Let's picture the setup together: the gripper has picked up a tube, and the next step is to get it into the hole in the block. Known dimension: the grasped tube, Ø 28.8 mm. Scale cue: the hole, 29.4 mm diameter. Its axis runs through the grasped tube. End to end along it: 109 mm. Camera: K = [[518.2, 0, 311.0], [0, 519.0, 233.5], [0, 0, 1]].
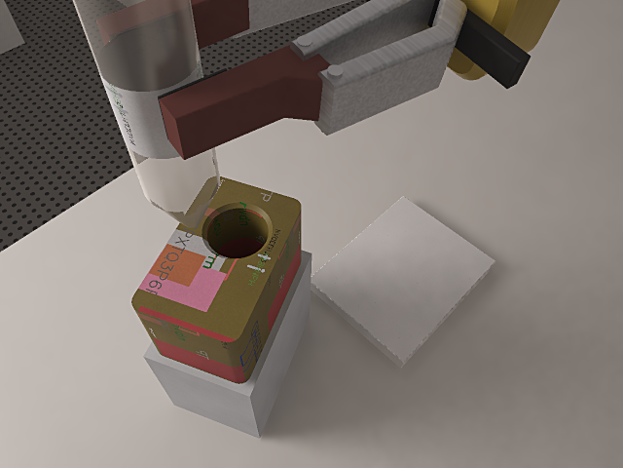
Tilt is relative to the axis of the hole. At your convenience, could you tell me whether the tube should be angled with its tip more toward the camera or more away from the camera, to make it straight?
Toward

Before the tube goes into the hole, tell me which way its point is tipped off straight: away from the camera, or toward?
Away

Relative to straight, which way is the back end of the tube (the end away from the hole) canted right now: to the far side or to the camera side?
Camera side

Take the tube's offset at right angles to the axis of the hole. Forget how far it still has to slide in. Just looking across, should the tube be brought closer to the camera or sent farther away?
farther away

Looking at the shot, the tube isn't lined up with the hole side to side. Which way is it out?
Left
